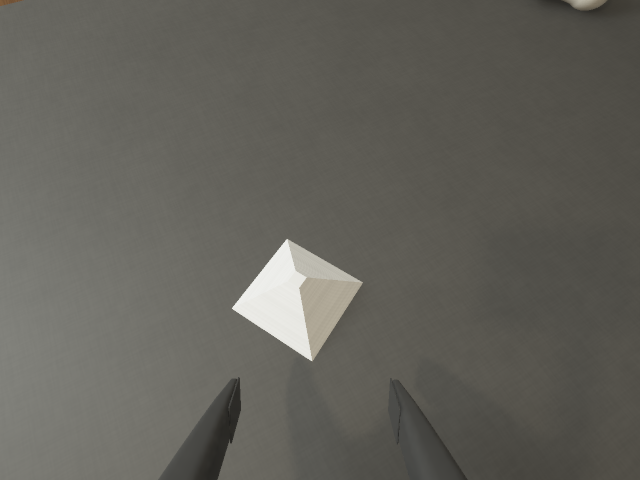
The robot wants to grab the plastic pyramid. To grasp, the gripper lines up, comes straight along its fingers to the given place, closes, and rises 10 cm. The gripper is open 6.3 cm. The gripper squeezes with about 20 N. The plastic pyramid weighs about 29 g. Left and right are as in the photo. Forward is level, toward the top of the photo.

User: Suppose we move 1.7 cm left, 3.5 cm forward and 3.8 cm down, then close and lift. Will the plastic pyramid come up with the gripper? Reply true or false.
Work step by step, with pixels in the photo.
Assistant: Open fingertips: (227, 337) and (342, 338)
Their height above the table: 1.7 cm
Way in: clear.
Between the pads: nothing. They close 0.7 cm short of it.
Answer: false
